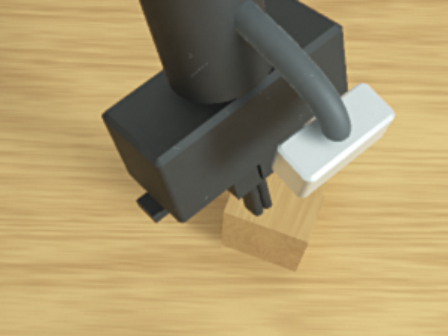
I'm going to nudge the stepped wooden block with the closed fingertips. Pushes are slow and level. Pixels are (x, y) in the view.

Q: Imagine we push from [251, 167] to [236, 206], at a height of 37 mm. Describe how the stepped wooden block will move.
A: It slides, and turns counterclockwise by about 25° (seen from above).

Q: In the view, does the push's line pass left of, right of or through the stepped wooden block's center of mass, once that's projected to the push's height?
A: Left of it

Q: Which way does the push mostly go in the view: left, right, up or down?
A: down
